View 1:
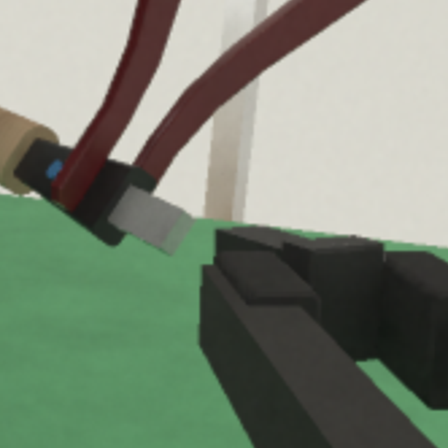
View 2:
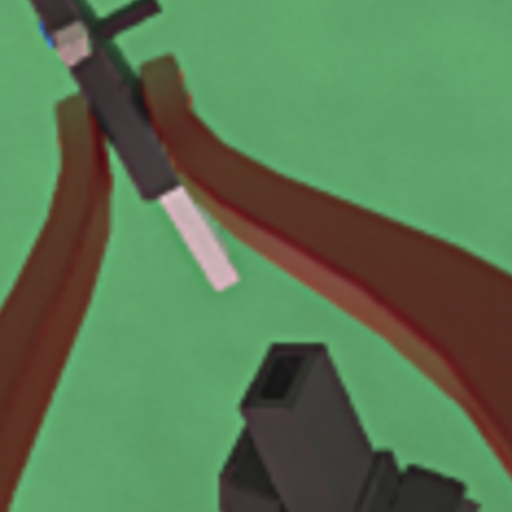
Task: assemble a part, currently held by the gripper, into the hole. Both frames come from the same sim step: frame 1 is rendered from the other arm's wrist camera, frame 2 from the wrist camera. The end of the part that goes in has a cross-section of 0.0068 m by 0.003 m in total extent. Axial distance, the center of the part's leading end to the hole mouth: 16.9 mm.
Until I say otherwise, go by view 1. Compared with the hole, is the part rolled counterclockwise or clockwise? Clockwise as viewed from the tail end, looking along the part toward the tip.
Counterclockwise
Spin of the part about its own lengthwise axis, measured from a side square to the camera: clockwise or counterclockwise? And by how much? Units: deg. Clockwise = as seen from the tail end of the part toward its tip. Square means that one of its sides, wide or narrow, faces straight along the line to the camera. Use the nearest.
8° counterclockwise
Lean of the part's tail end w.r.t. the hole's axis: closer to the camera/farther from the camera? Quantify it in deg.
4° closer
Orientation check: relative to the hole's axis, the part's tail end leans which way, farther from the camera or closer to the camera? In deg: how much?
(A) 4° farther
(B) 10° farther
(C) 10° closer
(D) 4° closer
D
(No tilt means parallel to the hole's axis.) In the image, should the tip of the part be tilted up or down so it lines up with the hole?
up
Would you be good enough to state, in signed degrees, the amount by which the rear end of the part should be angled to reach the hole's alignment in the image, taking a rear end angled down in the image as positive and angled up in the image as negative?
+5°
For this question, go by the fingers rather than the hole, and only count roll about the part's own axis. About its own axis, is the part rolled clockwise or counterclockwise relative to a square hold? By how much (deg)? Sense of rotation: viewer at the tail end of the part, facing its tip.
0°
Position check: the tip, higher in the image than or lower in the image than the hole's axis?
Higher
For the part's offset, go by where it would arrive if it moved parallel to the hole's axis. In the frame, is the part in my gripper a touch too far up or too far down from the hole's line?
up
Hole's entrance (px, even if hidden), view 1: x=237, y=268
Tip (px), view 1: x=178, y=233
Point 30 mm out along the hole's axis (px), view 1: x=135, y=232
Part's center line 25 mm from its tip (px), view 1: x=99, y=194
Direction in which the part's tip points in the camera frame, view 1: [0.41, 0.31, -0.86]
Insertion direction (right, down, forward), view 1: [0.38, 0.21, -0.90]
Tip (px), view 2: x=223, y=270
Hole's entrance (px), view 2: x=281, y=374
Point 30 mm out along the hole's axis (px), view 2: x=185, y=168
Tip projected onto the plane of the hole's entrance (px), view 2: x=277, y=385
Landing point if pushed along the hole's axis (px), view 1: x=239, y=254
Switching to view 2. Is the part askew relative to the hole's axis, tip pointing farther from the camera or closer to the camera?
Farther
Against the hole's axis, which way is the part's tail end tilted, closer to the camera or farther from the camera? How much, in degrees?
3° closer
